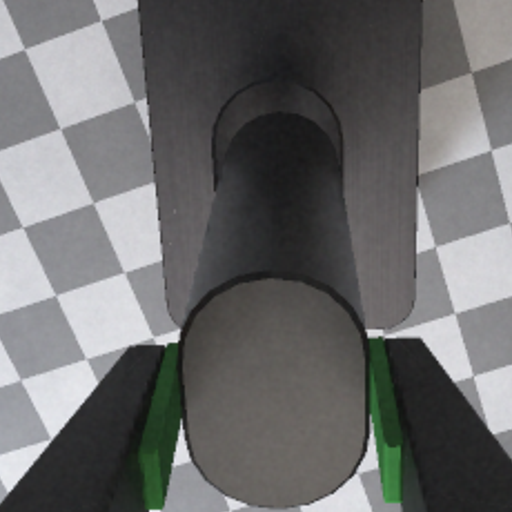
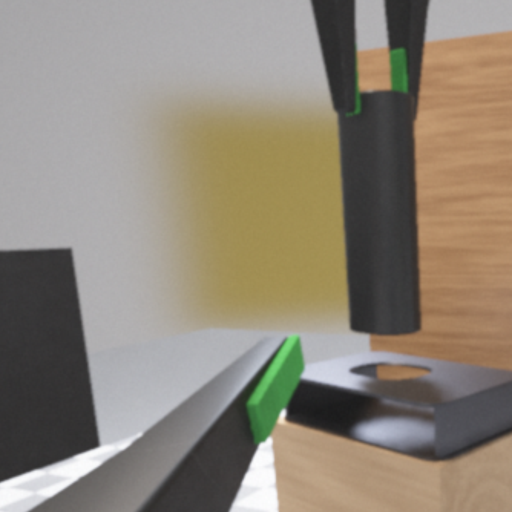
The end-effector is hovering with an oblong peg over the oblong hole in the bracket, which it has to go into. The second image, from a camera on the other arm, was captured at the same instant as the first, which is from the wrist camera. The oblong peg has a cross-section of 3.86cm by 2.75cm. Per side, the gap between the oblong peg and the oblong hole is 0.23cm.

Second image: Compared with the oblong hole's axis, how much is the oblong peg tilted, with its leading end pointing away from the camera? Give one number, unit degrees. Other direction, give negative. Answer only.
0
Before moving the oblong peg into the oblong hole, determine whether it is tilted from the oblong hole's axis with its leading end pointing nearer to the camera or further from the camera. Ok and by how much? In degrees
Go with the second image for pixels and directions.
0 deg
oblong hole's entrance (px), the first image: (278, 167)
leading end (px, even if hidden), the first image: (282, 192)
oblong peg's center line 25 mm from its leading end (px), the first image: (281, 223)
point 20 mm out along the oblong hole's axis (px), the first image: (277, 189)
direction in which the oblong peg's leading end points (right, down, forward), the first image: [0.00, -0.44, 0.90]
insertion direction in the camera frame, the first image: [0.00, -0.45, 0.89]
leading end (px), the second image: (385, 330)
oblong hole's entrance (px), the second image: (390, 370)
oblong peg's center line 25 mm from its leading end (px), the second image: (383, 279)
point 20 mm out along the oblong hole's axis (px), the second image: (388, 330)
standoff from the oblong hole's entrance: 20.2 mm
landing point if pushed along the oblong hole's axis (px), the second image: (387, 370)
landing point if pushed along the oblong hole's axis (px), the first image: (283, 170)
